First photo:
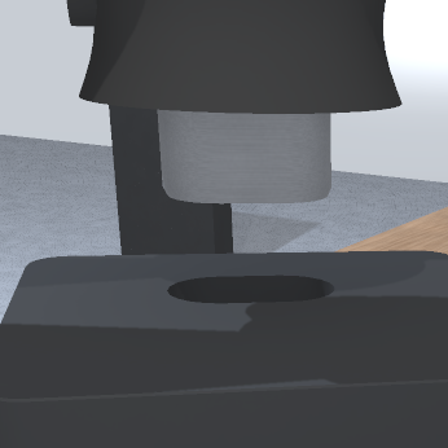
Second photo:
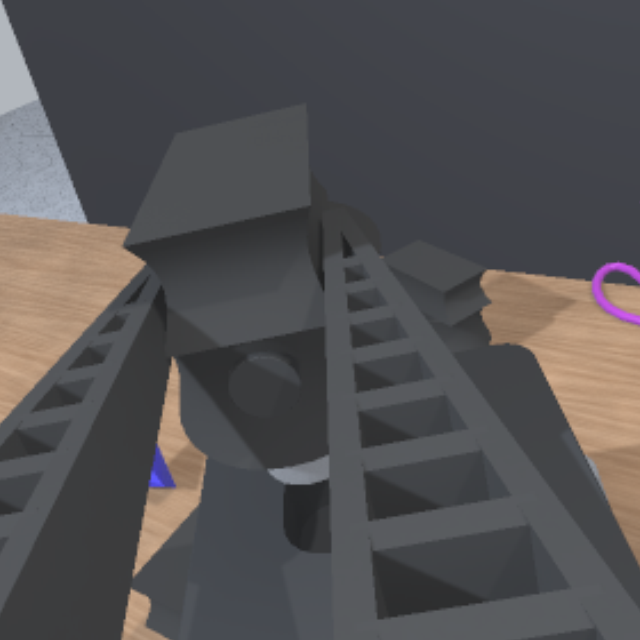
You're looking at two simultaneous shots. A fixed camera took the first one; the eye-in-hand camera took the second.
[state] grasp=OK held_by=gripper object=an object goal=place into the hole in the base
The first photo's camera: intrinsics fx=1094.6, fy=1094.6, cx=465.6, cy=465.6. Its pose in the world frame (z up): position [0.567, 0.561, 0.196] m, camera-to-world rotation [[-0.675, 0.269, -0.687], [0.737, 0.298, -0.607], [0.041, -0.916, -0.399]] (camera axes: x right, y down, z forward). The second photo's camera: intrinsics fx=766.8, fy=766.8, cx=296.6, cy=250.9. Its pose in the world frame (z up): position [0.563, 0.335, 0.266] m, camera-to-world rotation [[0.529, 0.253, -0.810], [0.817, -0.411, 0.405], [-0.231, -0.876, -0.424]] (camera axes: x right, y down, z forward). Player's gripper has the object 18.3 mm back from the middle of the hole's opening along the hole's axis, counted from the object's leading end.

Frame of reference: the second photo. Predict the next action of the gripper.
It's lined up and straight, so push it straight in.
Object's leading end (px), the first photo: (248, 194)
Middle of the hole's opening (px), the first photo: (252, 288)
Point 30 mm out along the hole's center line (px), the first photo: (246, 130)
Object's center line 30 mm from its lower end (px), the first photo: (242, 24)
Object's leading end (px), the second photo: (309, 436)
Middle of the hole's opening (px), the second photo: (327, 497)
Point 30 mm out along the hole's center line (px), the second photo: (296, 393)
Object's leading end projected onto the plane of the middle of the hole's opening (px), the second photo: (327, 497)
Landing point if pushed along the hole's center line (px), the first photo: (252, 288)
